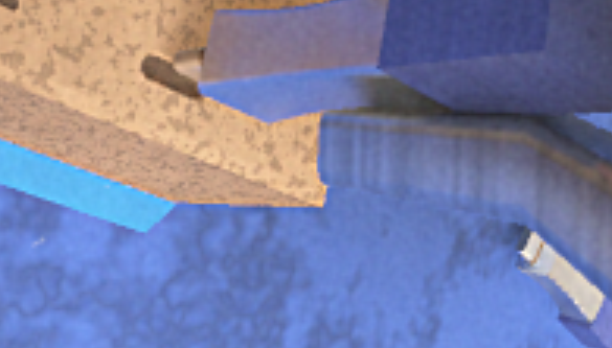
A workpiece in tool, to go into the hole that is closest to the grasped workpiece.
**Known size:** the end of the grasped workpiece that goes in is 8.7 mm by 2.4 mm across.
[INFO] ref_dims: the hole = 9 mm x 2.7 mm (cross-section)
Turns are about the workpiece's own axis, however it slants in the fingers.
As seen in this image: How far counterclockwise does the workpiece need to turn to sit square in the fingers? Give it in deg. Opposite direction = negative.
21

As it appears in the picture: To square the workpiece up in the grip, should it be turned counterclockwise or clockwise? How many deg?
21° counterclockwise

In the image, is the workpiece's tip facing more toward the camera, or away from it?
away

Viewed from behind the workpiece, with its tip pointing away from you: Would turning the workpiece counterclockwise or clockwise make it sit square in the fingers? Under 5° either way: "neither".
counterclockwise

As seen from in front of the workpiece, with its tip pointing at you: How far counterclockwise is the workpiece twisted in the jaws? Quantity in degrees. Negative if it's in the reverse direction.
21
